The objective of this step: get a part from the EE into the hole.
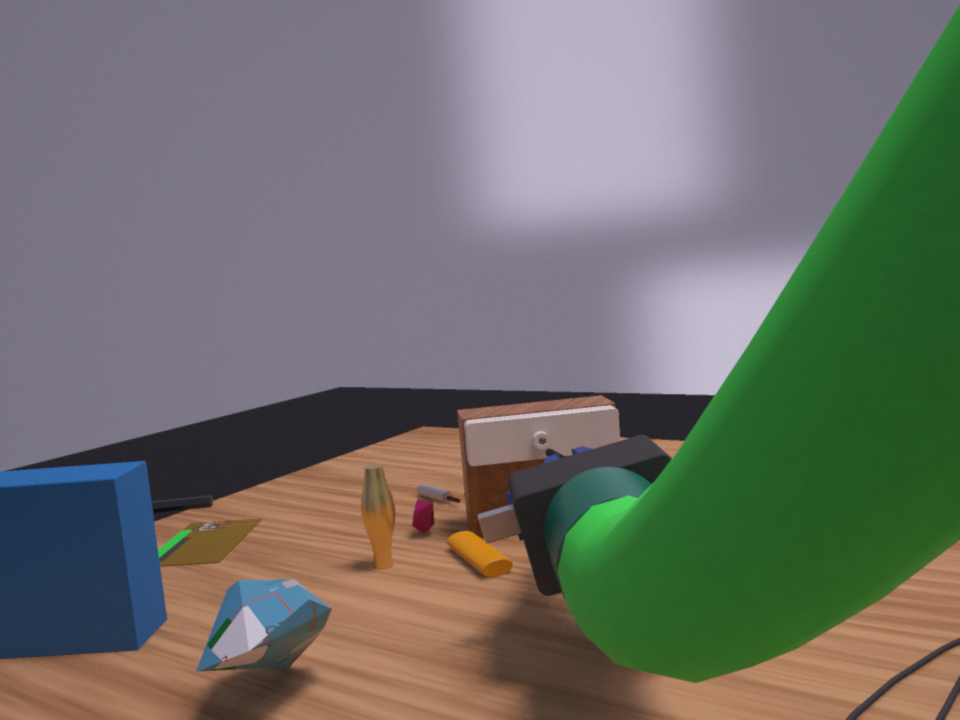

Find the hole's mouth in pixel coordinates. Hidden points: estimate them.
[542, 441]
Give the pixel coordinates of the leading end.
[548, 452]
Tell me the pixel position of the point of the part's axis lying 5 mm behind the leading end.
[552, 453]
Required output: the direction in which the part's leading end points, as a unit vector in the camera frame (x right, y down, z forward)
[-0.31, -0.10, 0.95]
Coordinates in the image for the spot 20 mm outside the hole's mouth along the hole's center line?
[548, 448]
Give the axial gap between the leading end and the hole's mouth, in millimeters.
32.4
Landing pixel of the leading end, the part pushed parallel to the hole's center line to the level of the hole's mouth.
[538, 440]
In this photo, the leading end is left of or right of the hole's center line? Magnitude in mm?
2.5 mm left
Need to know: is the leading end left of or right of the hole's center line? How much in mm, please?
2.5 mm left
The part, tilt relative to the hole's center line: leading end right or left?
left
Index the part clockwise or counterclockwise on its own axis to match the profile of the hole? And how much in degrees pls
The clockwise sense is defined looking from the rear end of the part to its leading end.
Unclear from this view: somewhere between 30 deg clockwise and 0 deg. A closer look or another angle would help.
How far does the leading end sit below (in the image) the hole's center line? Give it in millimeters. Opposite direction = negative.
-0.7
